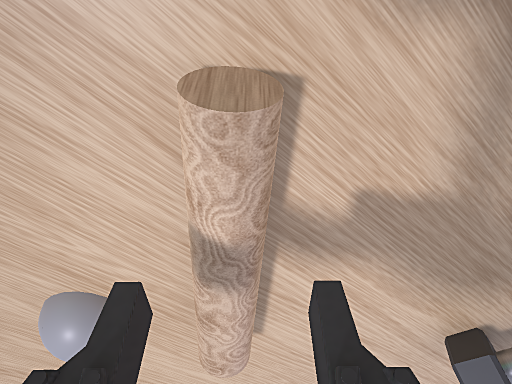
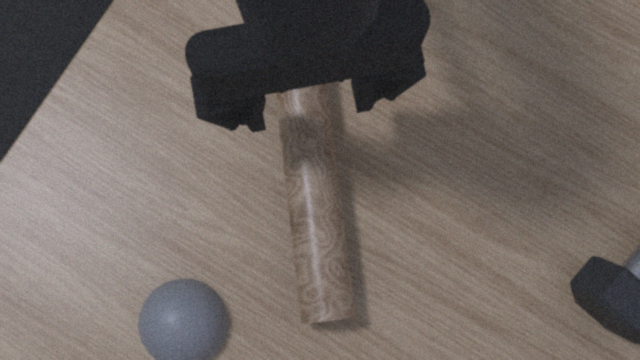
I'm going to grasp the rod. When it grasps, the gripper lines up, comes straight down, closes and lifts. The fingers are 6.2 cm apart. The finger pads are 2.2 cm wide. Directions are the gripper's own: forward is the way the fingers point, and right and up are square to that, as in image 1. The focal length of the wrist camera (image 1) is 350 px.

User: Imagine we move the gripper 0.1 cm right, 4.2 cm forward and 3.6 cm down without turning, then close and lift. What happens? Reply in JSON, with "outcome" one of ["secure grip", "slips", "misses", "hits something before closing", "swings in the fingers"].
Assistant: {"outcome": "secure grip"}
